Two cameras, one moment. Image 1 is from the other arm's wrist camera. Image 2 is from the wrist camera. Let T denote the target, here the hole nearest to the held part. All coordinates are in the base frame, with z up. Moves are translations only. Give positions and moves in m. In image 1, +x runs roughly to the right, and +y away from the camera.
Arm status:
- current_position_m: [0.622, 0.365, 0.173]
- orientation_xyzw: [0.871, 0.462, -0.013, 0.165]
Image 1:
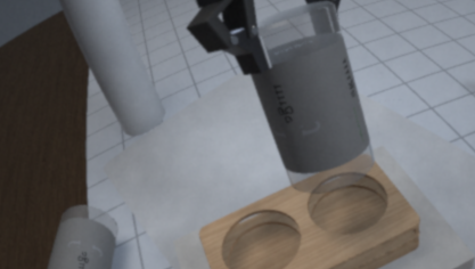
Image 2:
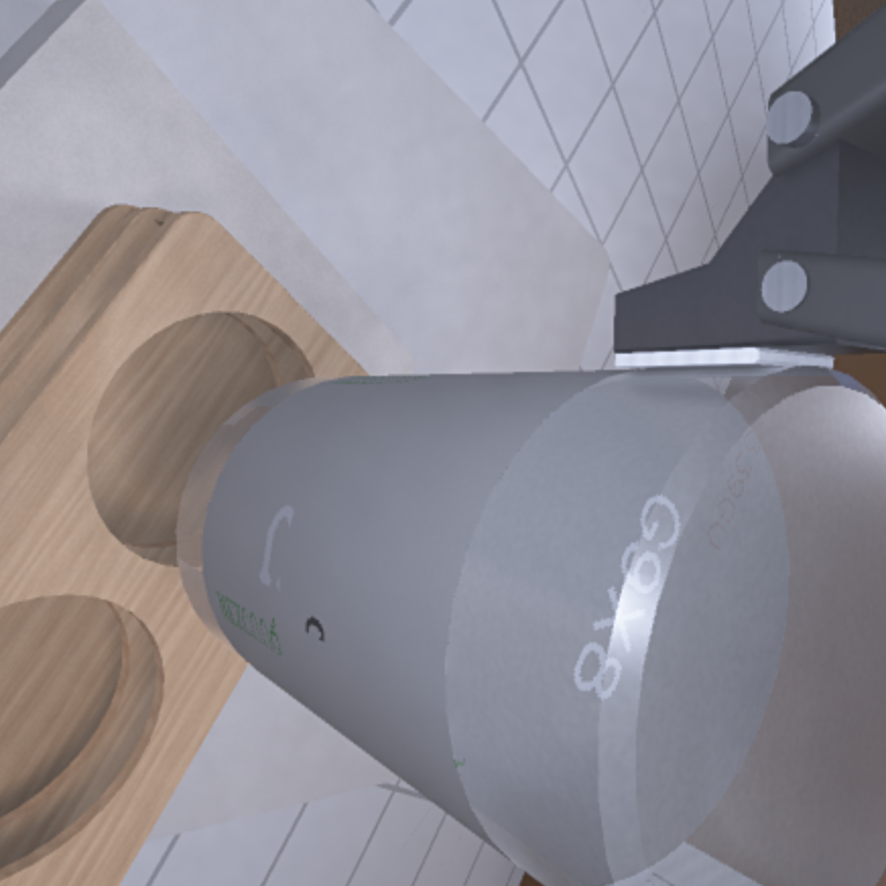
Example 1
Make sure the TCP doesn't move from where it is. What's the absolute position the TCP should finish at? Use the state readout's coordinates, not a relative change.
[0.622, 0.365, 0.173]
